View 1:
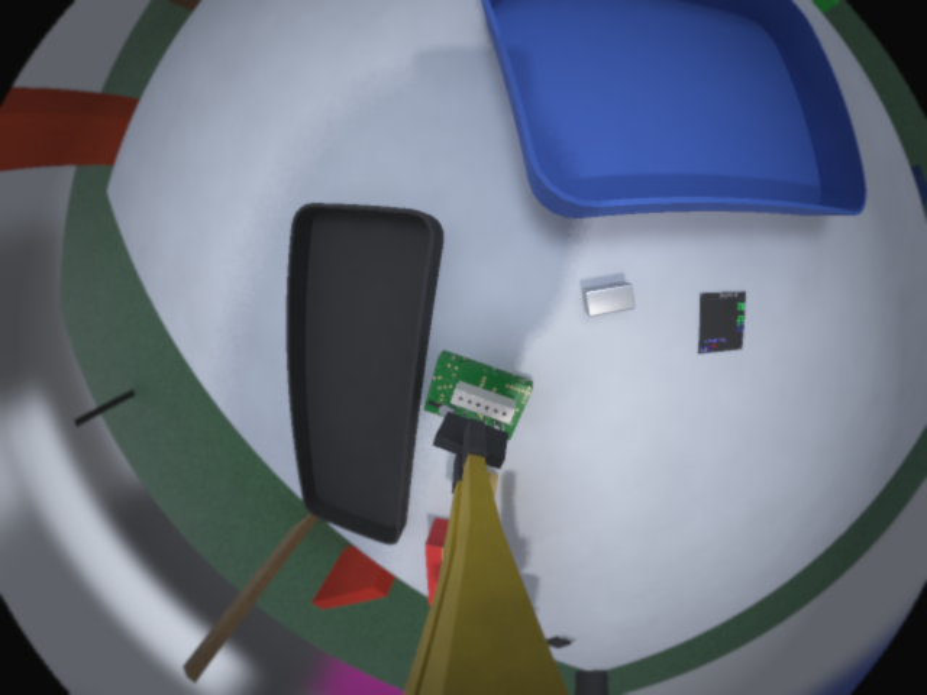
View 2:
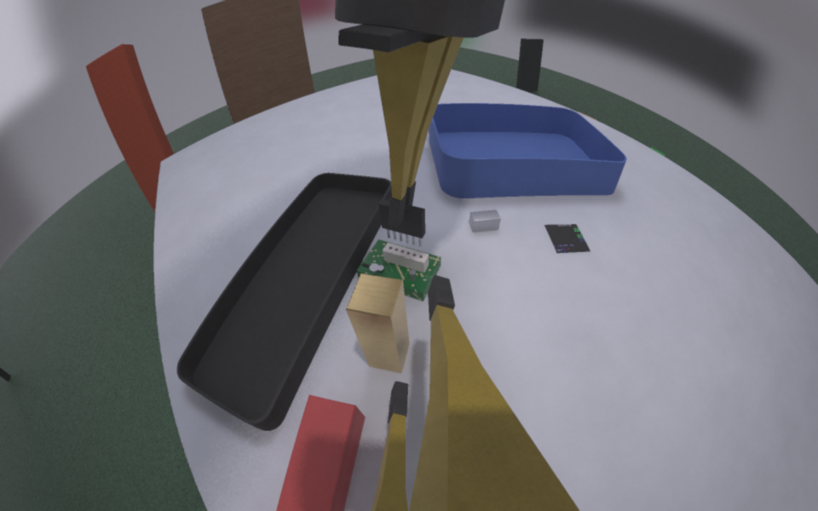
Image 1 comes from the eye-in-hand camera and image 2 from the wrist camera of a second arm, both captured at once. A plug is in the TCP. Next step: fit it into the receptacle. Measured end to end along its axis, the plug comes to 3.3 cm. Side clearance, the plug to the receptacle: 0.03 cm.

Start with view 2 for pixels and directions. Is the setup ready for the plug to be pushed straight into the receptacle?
Yes. It's lined up and straight, so slide it straight in.
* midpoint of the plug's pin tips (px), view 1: [479, 416]
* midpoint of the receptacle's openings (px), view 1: [482, 406]
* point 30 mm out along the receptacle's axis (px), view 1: [474, 435]
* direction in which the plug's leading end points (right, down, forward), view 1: [0.20, -0.29, 0.93]
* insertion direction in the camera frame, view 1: [0.19, -0.29, 0.94]
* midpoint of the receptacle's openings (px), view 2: [405, 252]
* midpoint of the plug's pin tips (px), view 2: [404, 241]
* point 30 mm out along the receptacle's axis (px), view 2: [402, 222]
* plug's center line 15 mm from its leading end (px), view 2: [403, 226]
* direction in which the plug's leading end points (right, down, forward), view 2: [0.06, 0.67, 0.74]
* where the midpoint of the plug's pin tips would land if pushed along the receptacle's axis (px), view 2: [405, 251]
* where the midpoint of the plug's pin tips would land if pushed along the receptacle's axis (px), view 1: [482, 406]
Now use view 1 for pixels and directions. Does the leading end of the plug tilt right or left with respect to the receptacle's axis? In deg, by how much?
0°
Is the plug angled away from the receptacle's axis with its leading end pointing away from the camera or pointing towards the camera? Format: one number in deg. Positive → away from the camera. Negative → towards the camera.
0
